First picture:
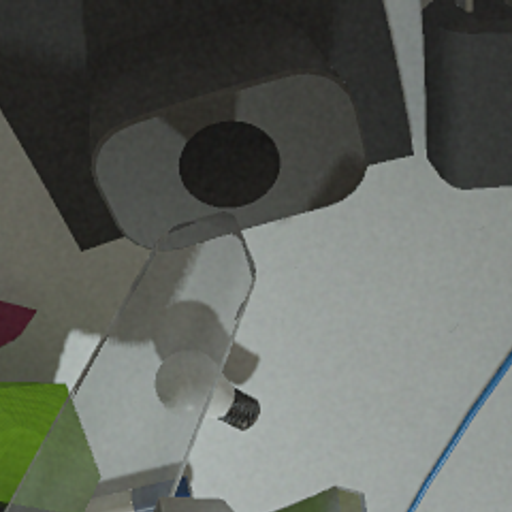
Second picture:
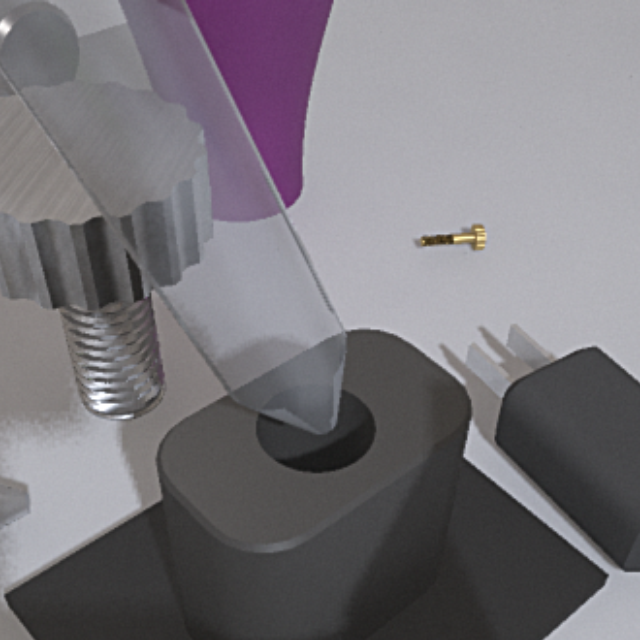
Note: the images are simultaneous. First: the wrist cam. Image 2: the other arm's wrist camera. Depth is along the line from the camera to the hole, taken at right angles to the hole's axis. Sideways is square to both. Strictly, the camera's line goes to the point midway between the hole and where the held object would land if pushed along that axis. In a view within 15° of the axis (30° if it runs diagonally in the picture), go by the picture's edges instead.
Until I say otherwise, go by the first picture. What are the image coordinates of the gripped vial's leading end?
(225, 222)

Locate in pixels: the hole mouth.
(230, 165)

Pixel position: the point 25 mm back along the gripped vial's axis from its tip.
(189, 297)

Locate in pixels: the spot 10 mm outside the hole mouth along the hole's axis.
(238, 191)

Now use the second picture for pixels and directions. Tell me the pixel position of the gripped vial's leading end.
(322, 421)

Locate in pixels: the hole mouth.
(316, 426)

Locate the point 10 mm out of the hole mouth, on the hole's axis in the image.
(317, 381)

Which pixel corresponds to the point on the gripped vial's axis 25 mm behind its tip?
(256, 310)

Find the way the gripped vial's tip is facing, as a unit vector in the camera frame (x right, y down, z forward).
[0.29, 0.52, 0.81]

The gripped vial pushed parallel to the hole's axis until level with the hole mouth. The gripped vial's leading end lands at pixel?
(321, 461)

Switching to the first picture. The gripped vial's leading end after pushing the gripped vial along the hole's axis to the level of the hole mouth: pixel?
(218, 197)

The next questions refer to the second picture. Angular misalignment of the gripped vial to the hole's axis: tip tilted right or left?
right

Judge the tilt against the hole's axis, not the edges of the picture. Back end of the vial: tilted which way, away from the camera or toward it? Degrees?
Toward the camera, 7°

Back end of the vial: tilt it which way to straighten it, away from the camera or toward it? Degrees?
Away from the camera, 7°

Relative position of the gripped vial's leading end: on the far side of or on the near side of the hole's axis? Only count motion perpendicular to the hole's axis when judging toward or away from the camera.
near side

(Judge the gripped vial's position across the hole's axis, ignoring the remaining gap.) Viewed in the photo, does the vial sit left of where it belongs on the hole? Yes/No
No
